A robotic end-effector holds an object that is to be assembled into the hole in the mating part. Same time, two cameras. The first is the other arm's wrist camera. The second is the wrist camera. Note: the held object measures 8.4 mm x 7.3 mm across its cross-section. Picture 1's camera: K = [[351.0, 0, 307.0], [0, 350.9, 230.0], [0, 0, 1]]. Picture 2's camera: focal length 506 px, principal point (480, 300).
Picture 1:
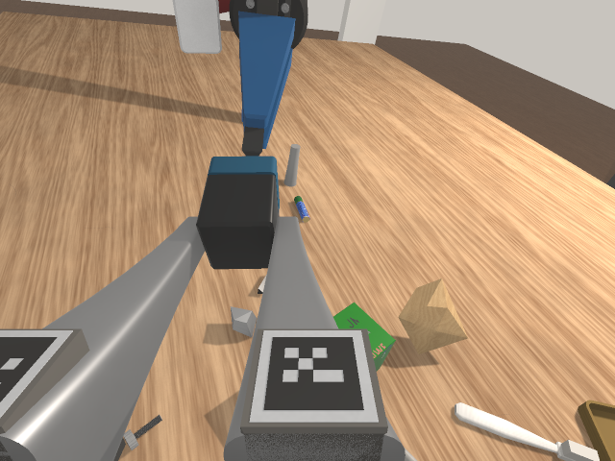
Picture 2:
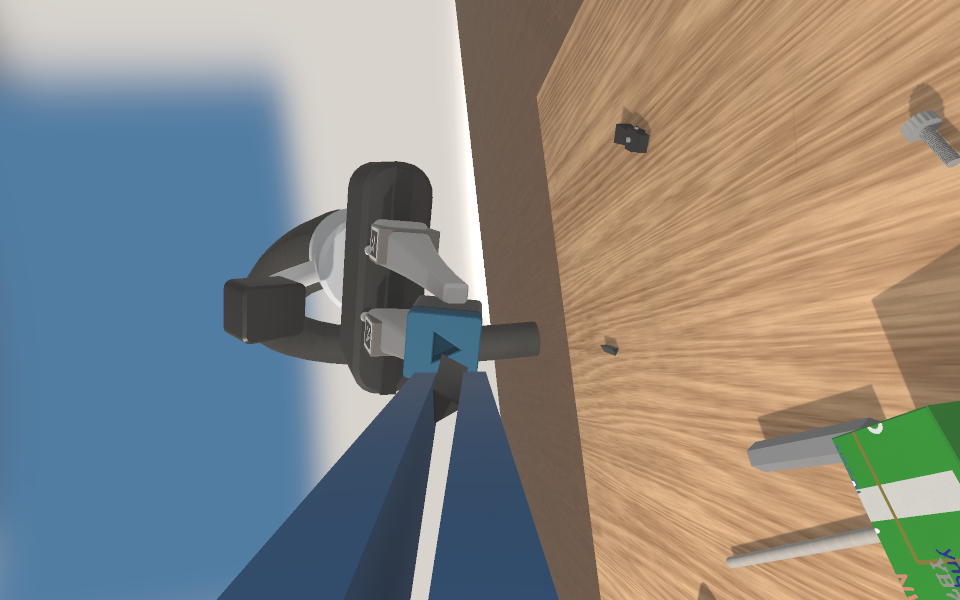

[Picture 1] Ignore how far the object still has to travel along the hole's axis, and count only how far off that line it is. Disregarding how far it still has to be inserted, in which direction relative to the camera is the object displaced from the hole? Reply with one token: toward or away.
away
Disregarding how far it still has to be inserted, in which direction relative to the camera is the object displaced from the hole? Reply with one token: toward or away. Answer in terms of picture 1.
away
